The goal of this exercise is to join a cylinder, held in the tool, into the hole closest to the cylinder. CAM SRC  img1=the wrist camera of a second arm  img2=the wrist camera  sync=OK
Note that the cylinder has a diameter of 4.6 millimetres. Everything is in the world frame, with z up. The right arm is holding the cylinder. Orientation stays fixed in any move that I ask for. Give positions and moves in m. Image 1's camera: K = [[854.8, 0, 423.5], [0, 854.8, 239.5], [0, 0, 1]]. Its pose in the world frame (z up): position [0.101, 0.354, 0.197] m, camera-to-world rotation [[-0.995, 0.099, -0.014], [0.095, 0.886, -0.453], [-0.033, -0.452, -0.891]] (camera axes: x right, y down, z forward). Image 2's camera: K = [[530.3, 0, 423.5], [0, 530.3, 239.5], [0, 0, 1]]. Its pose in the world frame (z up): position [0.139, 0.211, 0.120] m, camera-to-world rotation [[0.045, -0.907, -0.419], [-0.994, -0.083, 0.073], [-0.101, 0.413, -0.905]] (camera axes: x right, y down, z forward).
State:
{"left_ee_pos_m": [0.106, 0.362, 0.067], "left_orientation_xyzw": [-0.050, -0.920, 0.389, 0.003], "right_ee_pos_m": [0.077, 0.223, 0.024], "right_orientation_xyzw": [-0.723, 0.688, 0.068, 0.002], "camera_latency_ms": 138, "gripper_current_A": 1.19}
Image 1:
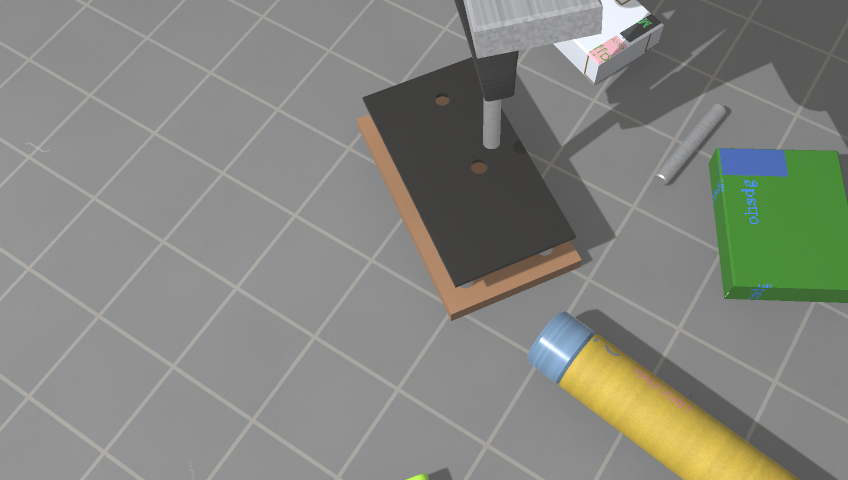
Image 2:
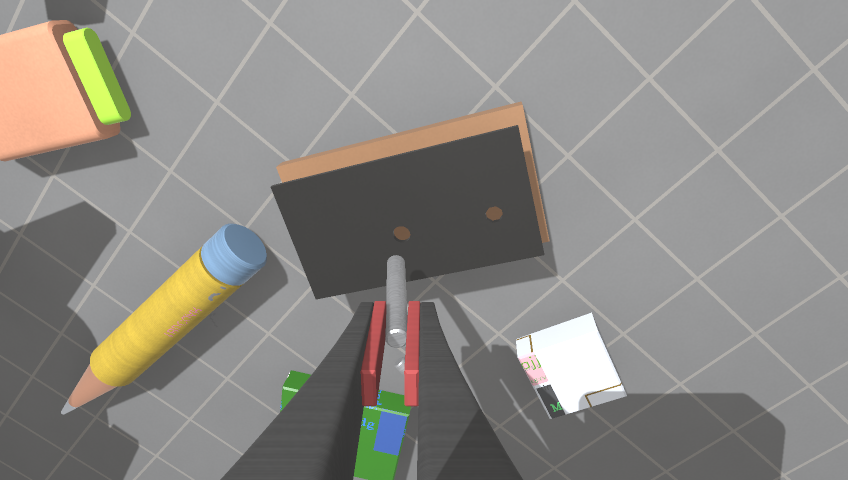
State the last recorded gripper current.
1.19 A

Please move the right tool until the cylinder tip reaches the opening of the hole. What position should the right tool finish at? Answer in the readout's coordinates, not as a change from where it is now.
[0.080, 0.223, 0.013]

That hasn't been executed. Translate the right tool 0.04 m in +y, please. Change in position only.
[0.000, 0.040, 0.000]
